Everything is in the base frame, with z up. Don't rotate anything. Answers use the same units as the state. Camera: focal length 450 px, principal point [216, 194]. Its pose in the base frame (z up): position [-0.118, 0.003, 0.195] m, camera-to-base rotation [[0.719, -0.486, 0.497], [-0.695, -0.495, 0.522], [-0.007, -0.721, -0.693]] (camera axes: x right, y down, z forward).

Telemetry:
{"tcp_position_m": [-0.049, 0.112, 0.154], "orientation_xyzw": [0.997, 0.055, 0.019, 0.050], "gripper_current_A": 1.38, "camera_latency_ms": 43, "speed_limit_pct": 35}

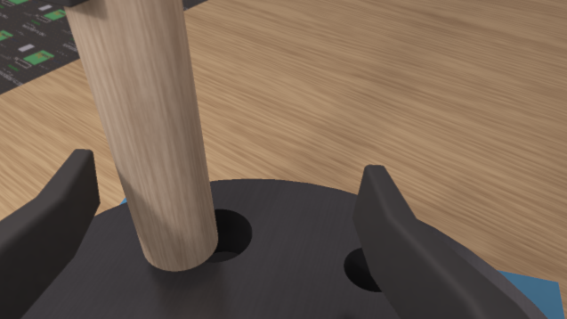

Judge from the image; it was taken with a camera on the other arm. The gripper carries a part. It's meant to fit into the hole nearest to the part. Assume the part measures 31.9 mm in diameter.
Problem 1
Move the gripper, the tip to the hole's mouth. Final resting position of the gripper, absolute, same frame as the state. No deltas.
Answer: [-0.032, 0.108, 0.149]
